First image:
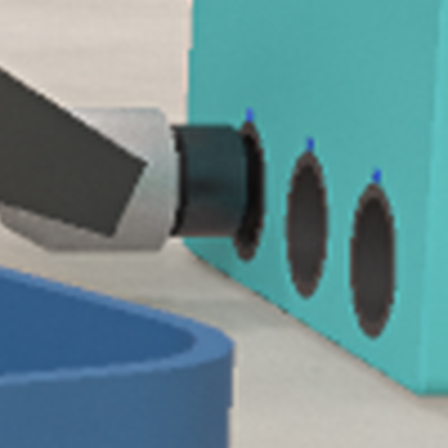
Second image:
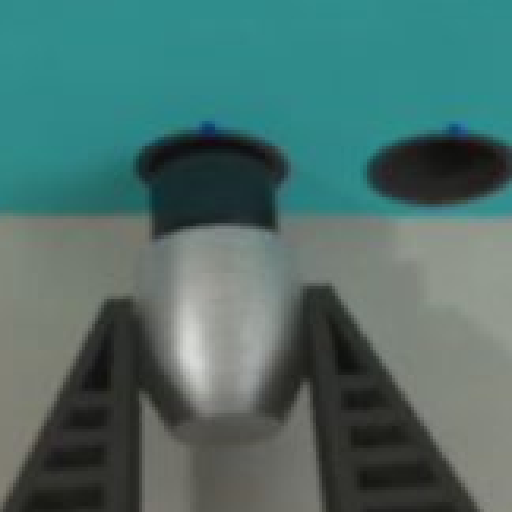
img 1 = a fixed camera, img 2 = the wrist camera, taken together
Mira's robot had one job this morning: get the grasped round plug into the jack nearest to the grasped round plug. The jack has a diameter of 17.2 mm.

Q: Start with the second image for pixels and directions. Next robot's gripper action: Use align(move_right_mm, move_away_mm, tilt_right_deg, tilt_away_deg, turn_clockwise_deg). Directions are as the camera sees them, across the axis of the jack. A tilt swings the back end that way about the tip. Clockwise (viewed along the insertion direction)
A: align(0.2, 1.6, -4, 0, 0)
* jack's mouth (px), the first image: (246, 191)
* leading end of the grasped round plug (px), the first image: (243, 180)
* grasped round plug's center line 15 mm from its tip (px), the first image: (147, 180)
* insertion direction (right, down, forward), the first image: [0.96, 0.02, 0.27]
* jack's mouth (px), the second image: (211, 169)
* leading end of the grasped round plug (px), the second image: (210, 167)
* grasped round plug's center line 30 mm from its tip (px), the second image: (224, 381)
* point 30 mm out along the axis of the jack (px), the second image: (206, 381)
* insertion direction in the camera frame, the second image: [0.00, -0.91, 0.42]
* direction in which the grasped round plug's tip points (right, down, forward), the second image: [-0.07, -0.90, 0.42]
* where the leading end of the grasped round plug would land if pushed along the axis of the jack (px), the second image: (210, 163)
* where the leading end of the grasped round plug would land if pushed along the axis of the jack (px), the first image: (247, 180)
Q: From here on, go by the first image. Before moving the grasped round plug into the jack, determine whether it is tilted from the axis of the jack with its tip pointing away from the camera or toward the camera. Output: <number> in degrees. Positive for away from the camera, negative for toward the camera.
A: +4
